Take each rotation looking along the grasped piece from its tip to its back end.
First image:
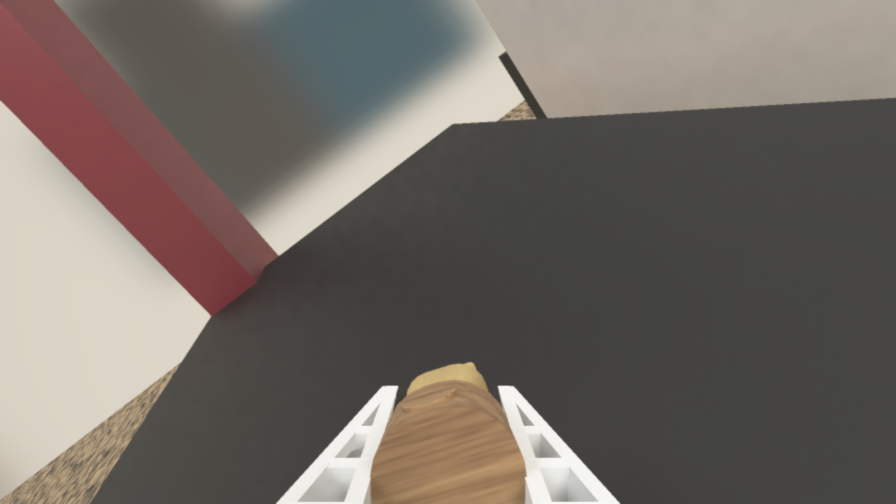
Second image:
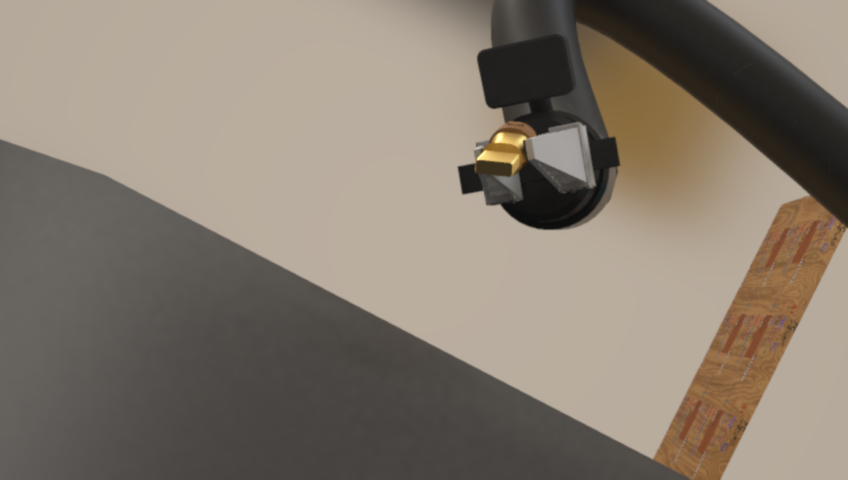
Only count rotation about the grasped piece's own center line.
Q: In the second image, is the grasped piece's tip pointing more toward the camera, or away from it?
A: toward

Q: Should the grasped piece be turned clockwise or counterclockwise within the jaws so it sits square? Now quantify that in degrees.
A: counterclockwise, 17°

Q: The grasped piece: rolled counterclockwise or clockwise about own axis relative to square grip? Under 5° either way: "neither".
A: clockwise
